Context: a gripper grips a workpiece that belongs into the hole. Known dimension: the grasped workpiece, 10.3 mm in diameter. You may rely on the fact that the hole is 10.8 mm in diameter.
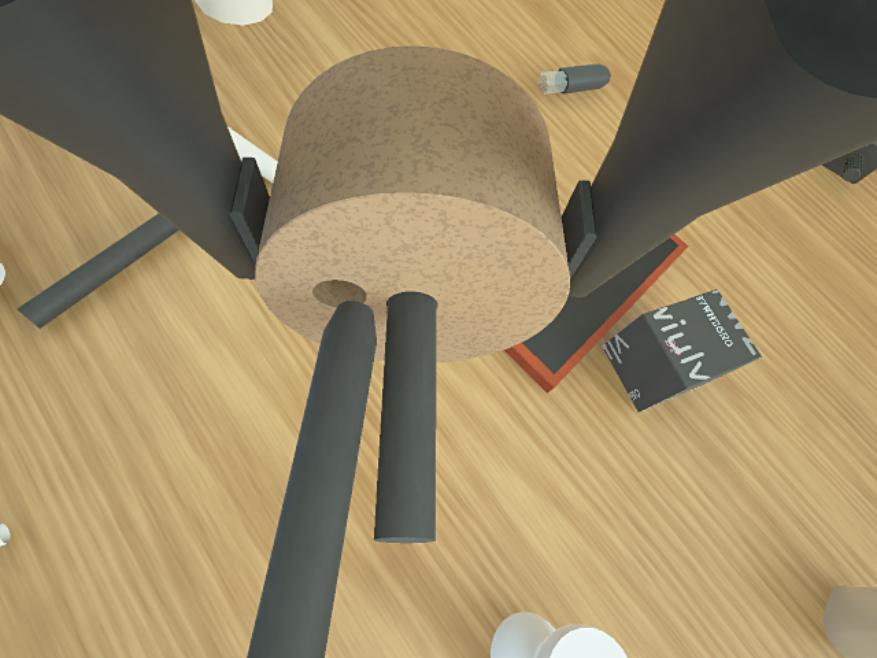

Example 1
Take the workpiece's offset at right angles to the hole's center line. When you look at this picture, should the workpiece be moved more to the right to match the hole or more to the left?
left
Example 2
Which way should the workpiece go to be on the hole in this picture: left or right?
left
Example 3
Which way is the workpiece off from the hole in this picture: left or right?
right
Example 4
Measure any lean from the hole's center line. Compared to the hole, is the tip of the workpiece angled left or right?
Right.
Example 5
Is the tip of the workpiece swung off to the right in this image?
Yes.
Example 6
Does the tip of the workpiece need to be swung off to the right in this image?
No.
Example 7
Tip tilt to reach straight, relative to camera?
3° toward the camera.
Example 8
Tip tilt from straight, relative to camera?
3° away from the camera.
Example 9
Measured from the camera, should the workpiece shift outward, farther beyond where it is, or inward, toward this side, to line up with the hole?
Outward
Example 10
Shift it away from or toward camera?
Away
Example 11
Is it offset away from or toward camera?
Toward
